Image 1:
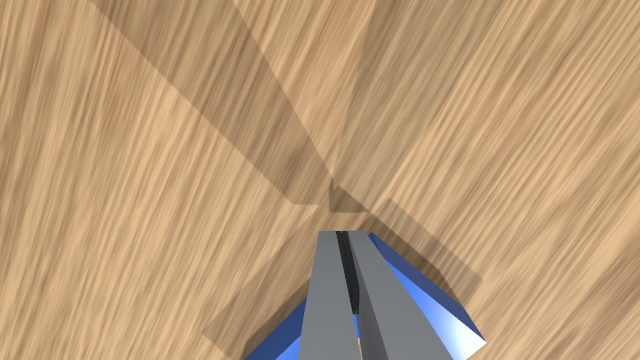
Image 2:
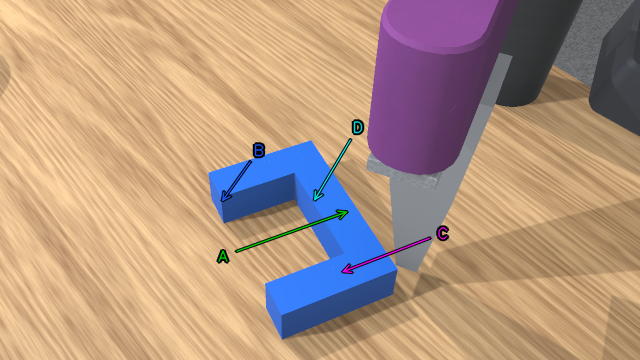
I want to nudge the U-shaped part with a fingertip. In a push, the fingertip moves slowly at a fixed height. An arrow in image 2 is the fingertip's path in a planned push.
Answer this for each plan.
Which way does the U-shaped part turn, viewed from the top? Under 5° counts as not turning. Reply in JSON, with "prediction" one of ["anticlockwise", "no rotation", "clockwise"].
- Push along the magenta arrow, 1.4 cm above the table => {"prediction": "clockwise"}
